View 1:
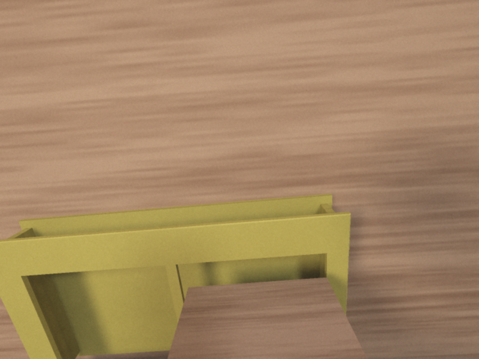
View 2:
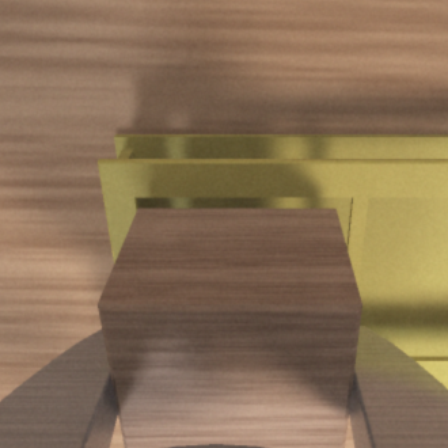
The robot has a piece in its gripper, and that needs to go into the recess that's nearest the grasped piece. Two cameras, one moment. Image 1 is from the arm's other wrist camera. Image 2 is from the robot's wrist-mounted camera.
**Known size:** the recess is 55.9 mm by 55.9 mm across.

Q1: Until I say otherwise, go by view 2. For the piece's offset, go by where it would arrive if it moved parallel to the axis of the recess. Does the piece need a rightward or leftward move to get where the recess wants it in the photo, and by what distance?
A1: Rightward, 1.7 mm
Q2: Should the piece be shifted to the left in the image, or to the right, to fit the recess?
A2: It should be shifted to the right.
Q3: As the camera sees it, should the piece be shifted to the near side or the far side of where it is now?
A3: the far side
